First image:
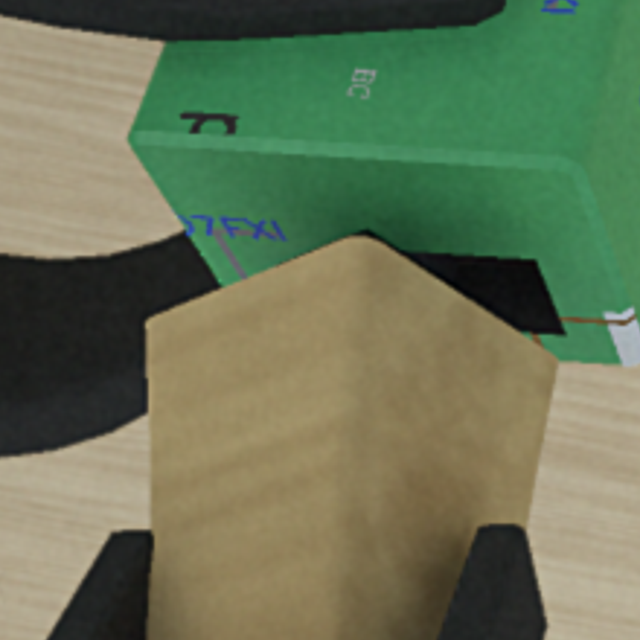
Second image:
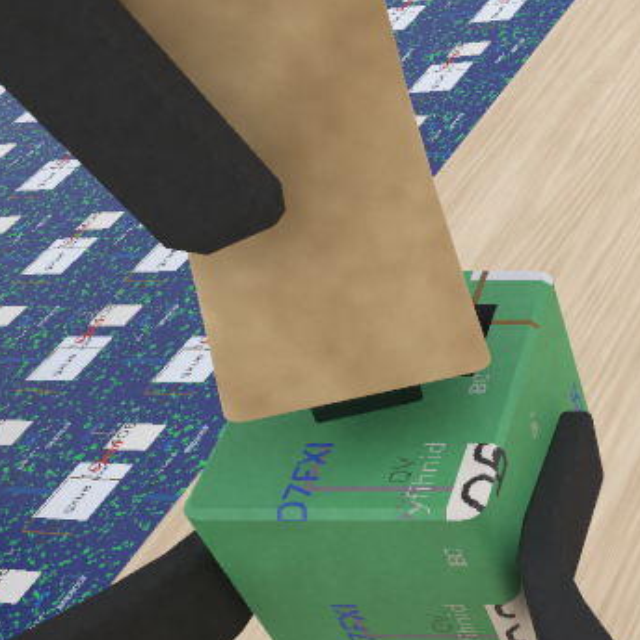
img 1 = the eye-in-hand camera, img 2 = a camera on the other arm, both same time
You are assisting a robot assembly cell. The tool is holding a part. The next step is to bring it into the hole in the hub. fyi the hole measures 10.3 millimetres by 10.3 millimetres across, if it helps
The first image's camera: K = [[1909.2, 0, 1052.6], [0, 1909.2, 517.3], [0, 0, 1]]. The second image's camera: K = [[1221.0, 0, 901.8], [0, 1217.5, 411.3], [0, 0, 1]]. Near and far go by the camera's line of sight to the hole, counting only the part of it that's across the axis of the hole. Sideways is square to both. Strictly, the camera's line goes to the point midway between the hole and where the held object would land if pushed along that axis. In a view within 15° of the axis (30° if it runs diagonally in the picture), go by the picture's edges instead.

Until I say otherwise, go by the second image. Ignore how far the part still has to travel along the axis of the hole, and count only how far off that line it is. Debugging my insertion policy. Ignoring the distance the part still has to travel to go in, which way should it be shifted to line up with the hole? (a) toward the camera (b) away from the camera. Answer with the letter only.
b
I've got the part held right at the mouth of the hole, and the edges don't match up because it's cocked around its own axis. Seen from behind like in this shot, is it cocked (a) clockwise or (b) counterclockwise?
b
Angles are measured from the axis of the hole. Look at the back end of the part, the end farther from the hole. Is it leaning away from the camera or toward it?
Away
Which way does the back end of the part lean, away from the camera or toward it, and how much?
Away from the camera, 6.6 degrees.
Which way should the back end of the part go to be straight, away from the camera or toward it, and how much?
Toward the camera, 6.6 degrees.
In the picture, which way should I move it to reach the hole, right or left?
right
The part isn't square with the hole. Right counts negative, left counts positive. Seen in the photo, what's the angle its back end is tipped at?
-7.1°
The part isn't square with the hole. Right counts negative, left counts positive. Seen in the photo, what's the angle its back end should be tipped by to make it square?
7.1°
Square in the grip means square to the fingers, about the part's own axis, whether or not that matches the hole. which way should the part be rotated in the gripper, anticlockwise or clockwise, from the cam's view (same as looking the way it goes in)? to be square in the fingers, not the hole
clockwise
